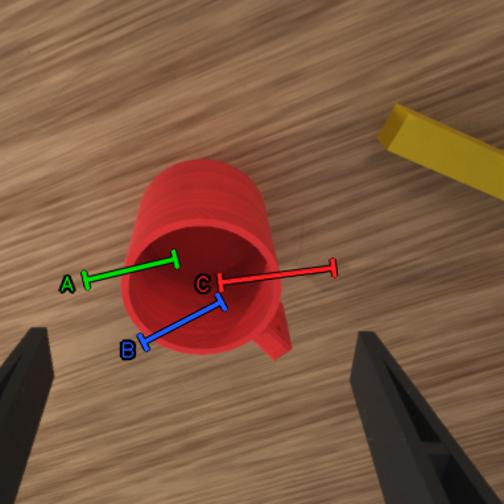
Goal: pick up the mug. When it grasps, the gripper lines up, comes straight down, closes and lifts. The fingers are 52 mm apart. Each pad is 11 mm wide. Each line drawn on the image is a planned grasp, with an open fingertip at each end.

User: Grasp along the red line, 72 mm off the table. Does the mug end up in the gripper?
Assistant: Yes.
